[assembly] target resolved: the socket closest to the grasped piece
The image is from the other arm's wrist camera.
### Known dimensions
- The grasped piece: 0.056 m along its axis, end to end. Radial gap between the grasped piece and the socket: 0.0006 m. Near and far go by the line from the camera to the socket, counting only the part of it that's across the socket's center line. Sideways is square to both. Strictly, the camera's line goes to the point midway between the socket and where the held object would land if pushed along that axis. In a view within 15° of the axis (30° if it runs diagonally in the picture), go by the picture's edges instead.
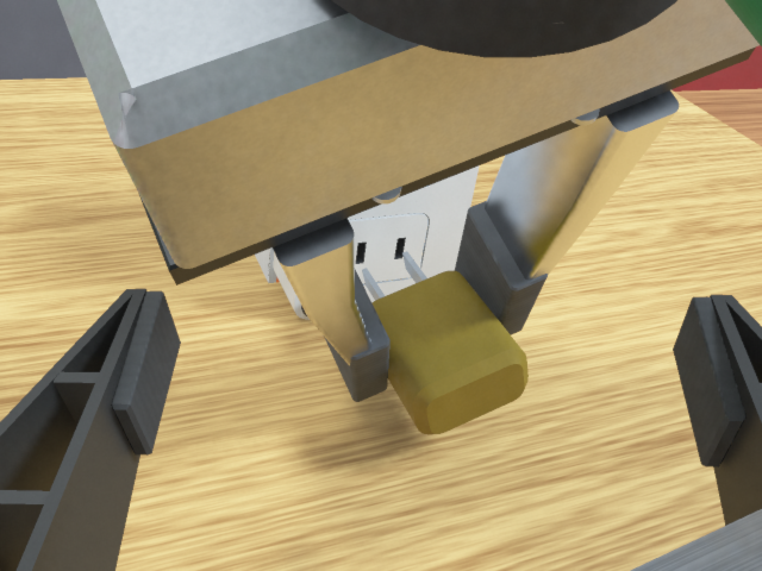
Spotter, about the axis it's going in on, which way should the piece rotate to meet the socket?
Clockwise

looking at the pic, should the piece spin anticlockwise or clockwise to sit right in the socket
clockwise

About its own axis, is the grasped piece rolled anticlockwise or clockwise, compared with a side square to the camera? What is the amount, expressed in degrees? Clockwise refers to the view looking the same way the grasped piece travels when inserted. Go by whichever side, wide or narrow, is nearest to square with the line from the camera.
clockwise, 16.3°

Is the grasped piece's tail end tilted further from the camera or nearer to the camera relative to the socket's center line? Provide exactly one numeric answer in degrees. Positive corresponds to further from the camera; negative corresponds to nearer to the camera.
0.0

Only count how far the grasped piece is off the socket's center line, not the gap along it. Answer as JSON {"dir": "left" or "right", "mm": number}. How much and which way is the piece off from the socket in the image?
{"dir": "left", "mm": 1.6}

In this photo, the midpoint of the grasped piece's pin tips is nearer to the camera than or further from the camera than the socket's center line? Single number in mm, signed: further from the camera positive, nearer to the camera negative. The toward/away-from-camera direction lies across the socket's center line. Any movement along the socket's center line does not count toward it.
-3.1

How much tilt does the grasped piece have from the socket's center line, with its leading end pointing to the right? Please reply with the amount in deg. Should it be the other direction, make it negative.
0.0
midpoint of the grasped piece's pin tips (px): (385, 267)
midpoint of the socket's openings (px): (380, 250)
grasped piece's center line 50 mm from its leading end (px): (464, 382)
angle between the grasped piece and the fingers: 63.6°
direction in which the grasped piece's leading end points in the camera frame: [-0.38, -0.57, 0.73]
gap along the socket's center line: 10.9 mm
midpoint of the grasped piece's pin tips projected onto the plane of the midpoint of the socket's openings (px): (371, 247)
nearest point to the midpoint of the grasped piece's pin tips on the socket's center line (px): (394, 271)
